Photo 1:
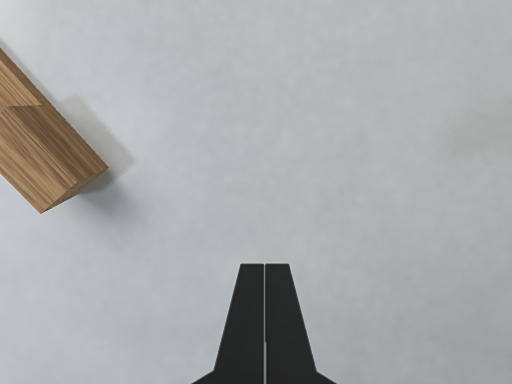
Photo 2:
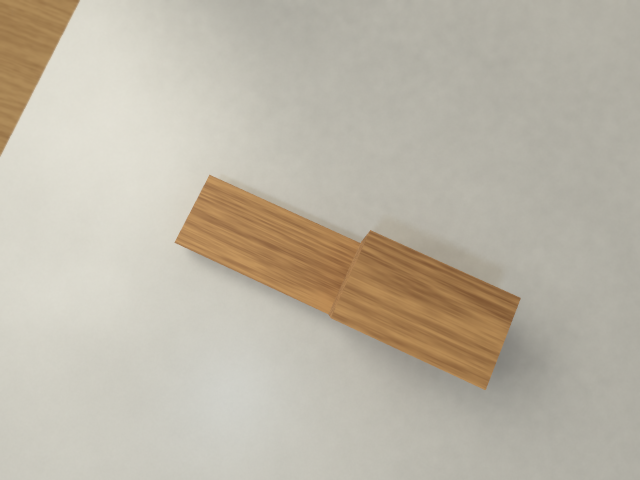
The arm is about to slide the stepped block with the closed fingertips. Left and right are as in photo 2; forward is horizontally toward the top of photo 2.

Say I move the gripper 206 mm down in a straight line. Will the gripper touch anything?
Yes
